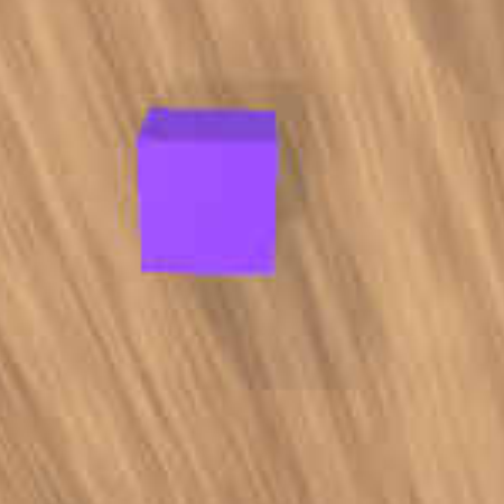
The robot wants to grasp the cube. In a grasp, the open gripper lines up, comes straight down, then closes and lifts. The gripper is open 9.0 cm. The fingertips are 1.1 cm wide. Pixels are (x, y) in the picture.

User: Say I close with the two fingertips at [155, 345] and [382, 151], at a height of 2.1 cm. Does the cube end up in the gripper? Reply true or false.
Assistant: false
